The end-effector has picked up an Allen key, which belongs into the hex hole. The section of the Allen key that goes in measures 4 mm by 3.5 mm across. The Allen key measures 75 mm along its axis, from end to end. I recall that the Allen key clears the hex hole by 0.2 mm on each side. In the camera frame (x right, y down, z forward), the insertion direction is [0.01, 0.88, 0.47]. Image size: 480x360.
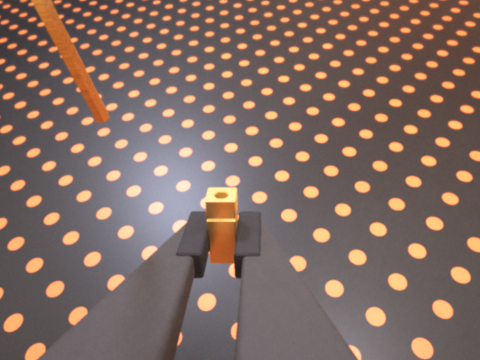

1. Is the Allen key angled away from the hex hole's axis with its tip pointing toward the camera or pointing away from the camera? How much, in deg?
Away, 16 degrees
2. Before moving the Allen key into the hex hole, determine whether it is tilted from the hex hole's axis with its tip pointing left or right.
Right
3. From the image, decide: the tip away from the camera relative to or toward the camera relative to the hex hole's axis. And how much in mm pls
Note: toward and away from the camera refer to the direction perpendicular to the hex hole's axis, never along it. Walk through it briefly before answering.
Tip at [103, 118], hex hole at [221, 194]
Gap along the axis ≈ 23.5 mm
Pushed straight in, it lands at [118, 192]
Its miss has a component of 16.3 px away from the camera
Scale that way ≈ 1.69 px/mm
Offset = 16.3 / 1.69 = 9.6 mm
Answer: Away, 9.6 mm
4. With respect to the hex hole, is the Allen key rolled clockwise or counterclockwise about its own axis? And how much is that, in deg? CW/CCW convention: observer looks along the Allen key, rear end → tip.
Unclear from this view: somewhere between 24 degrees clockwise and 6 degrees counterclockwise. I'd look again from closer, or from another side.
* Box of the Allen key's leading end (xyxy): [96, 114, 110, 123]
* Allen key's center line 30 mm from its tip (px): [45, 8]
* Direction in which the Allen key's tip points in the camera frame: [0.12, 0.69, 0.71]
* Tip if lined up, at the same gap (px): [216, 119]
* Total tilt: 19 degrees
